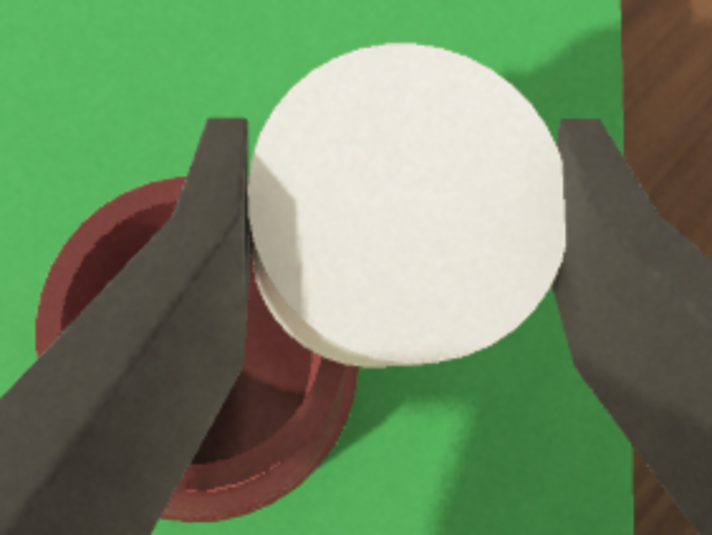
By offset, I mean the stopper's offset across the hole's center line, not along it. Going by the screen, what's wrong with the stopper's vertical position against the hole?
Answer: It's high
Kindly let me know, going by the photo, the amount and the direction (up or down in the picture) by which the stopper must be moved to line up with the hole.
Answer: Down, 9.8 mm
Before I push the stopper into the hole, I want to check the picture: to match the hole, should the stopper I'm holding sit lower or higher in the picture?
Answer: lower
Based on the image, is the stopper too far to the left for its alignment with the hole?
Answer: No
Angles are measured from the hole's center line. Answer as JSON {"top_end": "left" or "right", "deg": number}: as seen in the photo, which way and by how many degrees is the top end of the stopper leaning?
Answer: {"top_end": "right", "deg": 3}
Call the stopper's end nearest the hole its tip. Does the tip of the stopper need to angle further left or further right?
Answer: Further right
